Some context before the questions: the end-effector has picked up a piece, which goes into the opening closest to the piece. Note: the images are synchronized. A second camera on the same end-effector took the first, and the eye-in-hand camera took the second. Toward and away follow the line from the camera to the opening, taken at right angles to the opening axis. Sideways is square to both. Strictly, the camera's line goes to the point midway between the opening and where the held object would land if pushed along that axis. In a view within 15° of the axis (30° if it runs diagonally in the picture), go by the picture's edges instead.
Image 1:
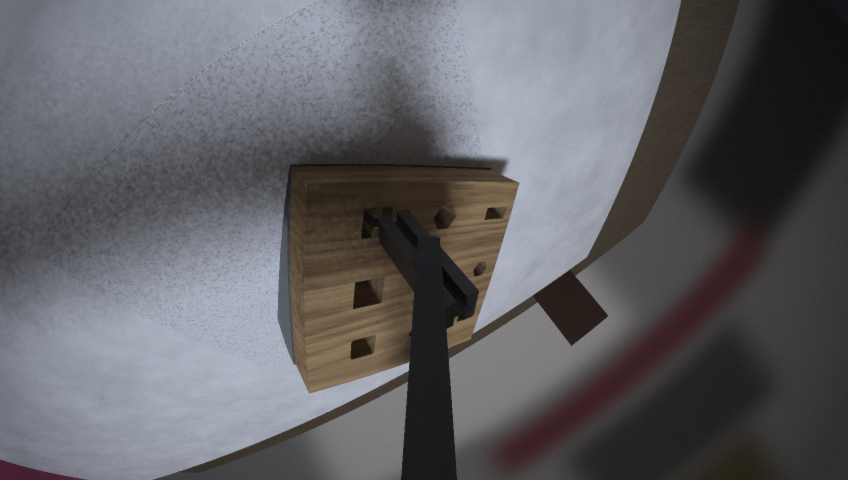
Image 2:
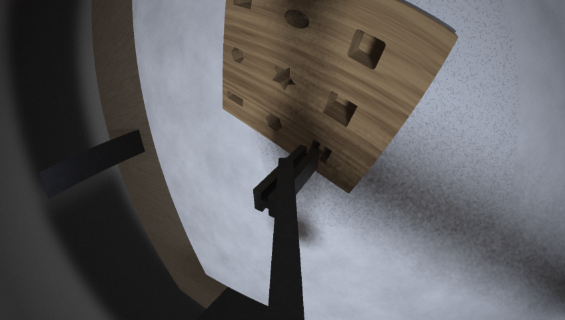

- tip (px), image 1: (392, 225)
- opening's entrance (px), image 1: (377, 223)
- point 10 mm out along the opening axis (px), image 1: (386, 231)
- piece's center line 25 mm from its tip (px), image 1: (417, 257)
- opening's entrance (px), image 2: (319, 152)
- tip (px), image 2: (309, 156)
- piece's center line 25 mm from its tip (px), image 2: (293, 173)
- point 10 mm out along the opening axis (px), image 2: (313, 159)
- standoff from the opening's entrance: 8.0 mm
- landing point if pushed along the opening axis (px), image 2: (314, 150)
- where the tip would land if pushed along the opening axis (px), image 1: (385, 219)
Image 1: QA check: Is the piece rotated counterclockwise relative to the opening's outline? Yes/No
Yes
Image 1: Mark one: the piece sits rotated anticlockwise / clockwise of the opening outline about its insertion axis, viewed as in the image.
anticlockwise
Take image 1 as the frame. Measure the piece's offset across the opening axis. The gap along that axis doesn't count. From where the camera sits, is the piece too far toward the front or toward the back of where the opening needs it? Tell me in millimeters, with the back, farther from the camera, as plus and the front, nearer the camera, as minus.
+2.4 mm
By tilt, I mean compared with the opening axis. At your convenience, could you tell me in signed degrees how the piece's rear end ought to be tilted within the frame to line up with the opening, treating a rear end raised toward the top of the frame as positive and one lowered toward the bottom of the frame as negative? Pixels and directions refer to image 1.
+9°
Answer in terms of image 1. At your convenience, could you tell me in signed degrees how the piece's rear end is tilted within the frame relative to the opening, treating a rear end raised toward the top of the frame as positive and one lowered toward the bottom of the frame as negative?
-9°
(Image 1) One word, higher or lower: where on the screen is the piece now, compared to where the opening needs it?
higher
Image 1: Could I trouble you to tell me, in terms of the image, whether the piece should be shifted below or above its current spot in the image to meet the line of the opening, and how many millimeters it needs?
Below, 3.9 mm
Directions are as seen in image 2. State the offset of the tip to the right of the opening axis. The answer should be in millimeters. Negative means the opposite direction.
-3.9
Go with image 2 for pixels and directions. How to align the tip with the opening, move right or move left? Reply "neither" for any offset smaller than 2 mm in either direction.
right
